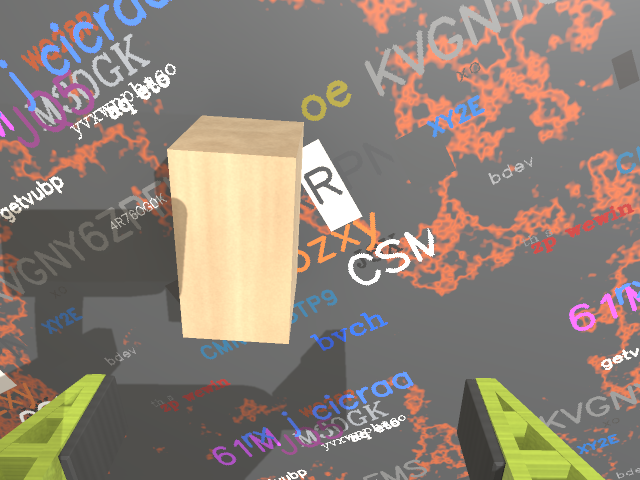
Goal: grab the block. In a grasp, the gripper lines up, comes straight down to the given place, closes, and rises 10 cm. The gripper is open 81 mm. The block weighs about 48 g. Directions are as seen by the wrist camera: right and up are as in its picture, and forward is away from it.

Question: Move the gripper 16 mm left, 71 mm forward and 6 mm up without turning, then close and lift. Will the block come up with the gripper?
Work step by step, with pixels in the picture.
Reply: Open fingertips: [156, 325] and [365, 326]
Their height above the table: 10 mm
Way in: clear.
Between the pads: nothing. They close 6 mm to the side of it.
Answer: No.

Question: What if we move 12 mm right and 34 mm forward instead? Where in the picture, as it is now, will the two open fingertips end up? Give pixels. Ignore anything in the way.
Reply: [203, 366] and [466, 368]

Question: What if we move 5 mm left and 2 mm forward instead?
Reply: [106, 399] and [439, 403]

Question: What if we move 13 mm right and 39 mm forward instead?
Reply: [210, 362] and [465, 364]

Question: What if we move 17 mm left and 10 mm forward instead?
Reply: [71, 389] and [382, 393]

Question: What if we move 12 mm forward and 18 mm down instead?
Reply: [141, 455] and [446, 459]

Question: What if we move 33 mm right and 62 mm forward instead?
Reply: [279, 344] and [501, 346]

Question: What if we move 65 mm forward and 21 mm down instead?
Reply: [193, 400] and [409, 403]
